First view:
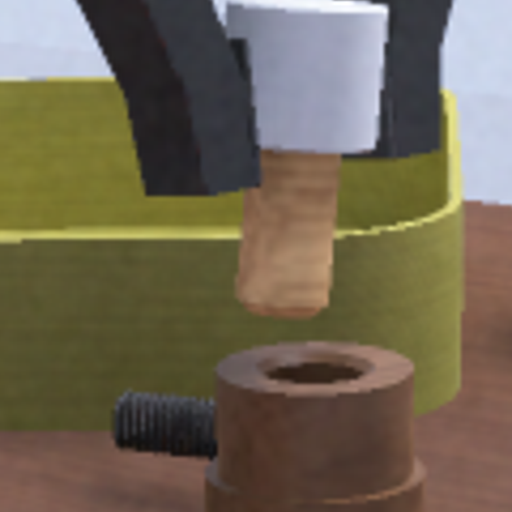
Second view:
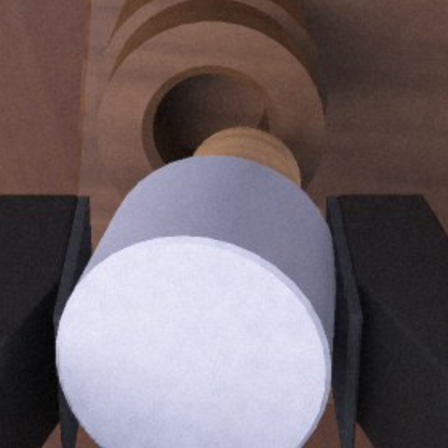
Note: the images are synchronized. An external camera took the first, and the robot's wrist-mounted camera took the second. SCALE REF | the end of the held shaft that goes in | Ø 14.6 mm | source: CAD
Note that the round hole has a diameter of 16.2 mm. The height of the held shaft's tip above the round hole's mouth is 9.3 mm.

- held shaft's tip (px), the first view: [281, 312]
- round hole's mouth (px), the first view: [314, 367]
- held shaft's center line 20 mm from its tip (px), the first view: [291, 186]
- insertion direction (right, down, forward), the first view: [0.05, 0.95, 0.32]
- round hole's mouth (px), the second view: [211, 133]
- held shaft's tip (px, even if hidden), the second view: [245, 175]
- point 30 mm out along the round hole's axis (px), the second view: [210, 212]
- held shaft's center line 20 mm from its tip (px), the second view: [227, 237]
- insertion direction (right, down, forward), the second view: [0.00, -0.24, 0.97]
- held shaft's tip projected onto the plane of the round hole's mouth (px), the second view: [243, 153]
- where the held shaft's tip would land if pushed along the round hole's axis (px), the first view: [281, 369]
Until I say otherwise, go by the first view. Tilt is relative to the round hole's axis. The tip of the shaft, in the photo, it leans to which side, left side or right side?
left
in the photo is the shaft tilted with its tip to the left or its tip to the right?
left
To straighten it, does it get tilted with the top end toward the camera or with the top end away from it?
Top toward
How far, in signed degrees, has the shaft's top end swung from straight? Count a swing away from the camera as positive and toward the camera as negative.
+6°
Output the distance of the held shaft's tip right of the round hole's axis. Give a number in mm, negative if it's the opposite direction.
-5.3
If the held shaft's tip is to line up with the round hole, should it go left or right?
right
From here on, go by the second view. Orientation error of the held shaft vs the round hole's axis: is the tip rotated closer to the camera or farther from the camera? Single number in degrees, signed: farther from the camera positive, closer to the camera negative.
-1
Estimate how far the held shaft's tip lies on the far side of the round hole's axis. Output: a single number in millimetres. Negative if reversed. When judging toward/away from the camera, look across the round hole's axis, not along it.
3.1
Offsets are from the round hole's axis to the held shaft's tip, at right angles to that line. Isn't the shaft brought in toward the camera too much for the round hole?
No
